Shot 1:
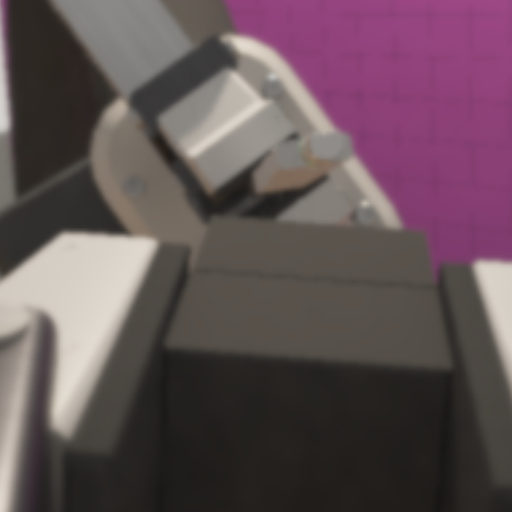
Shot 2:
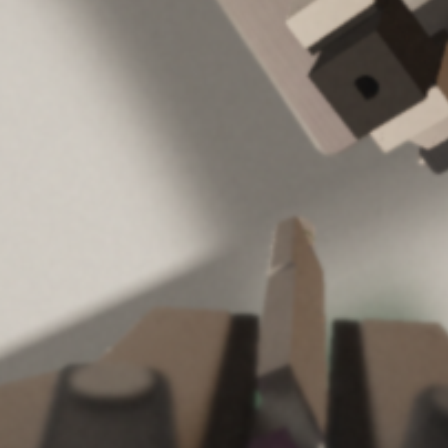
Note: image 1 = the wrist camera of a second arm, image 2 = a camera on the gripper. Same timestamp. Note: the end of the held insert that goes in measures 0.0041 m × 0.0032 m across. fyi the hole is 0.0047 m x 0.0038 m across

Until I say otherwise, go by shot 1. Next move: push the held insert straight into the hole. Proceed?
No. Swing the held insert's back end 7° to the right and 21° toward the viewer, pivoting on its tip. Turn it 12° anticlockwise, as seen from its back end. Move the held insert 1.9 mm away from the viewer. Then push it straight in.
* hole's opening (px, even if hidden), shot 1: [311, 322]
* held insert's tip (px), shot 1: [326, 142]
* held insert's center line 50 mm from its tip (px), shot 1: [284, 174]
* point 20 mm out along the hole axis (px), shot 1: [318, 237]
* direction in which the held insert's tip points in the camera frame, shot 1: [0.06, -0.11, -0.99]
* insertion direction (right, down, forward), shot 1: [-0.08, 0.23, -0.97]
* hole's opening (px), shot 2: [366, 87]
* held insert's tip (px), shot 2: [300, 231]
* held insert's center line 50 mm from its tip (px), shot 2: [293, 364]
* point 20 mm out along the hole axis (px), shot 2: [346, 136]
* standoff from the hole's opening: 48.4 mm
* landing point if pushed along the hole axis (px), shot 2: [357, 92]
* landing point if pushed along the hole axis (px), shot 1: [313, 298]

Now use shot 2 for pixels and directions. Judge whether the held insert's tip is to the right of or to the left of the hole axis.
left

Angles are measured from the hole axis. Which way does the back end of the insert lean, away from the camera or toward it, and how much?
Toward the camera, 21 degrees.

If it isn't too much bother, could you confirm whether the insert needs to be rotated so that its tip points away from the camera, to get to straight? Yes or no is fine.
No

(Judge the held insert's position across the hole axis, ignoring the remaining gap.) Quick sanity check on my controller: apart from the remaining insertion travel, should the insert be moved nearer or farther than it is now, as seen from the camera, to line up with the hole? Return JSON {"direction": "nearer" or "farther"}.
{"direction": "nearer"}

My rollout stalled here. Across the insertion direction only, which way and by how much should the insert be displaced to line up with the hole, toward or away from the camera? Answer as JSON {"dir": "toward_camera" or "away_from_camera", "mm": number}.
{"dir": "toward_camera", "mm": 1.6}
